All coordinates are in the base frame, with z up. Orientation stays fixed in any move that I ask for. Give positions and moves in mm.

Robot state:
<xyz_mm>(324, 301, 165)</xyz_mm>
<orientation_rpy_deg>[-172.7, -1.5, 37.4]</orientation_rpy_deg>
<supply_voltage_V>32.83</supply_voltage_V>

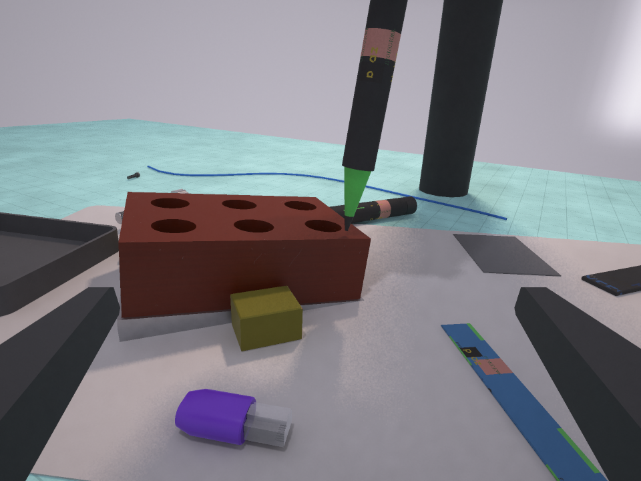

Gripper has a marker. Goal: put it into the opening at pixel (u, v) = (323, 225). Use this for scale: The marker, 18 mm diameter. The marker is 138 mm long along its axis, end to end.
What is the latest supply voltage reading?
32.83 V
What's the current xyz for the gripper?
(324, 301, 165)
